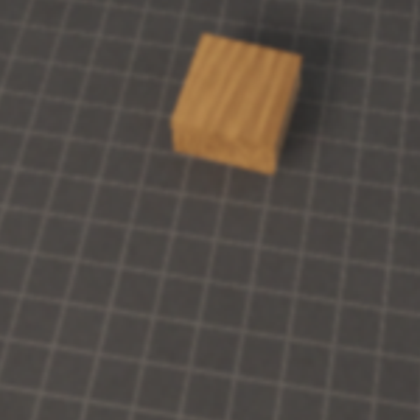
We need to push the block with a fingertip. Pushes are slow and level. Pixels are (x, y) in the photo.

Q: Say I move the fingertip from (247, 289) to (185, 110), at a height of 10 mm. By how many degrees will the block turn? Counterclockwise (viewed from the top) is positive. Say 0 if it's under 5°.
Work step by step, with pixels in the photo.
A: In the photo, it goes mostly up.
The center of mass is at (238, 103).
The push's line passes left of the center of mass.
Pushing up, left of the center of mass, turns it clockwise.
Answer: -30
